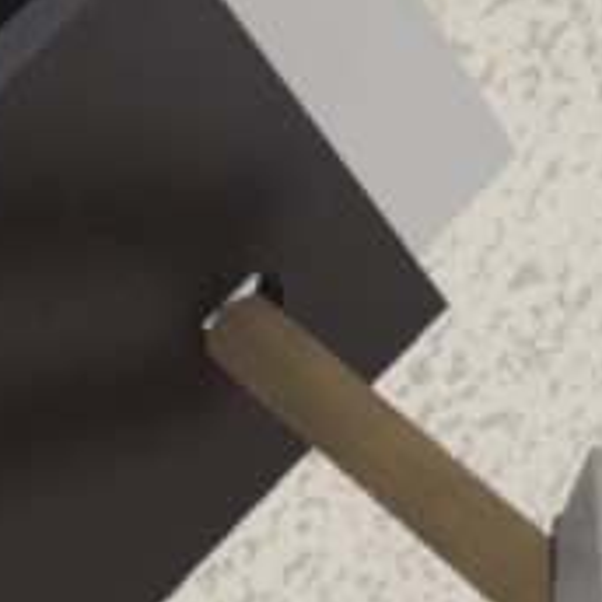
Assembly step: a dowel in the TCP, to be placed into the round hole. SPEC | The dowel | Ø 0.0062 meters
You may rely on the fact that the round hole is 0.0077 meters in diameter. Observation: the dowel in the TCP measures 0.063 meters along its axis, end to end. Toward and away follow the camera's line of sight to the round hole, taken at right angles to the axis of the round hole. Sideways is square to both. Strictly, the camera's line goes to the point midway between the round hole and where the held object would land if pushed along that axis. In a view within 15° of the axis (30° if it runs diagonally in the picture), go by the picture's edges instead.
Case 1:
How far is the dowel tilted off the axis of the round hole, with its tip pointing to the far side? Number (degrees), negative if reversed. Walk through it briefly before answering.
If it were straight, the dowel would be seen about 48° from end-on
It's seen about 45° from end-on
Its tail end leans 48 - 45 = 3° to the near side, so its tip points to the far side
Answer: +3
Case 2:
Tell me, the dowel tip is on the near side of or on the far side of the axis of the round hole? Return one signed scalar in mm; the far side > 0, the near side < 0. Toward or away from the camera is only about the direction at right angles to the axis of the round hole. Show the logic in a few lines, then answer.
Tip at (240, 329), round hole at (248, 314)
Gap along the axis ≈ 1.6 mm
Pushed straight in, it lands at (228, 319)
Its miss has a component of 11.7 px to the near side
Scale that way ≈ 8.41 px/mm
Offset = 11.7 / 8.41 = 1.4 mm
Answer: -1.4
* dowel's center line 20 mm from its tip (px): (388, 456)
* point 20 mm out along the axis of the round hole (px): (400, 446)
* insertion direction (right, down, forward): [-0.66, -0.50, 0.56]
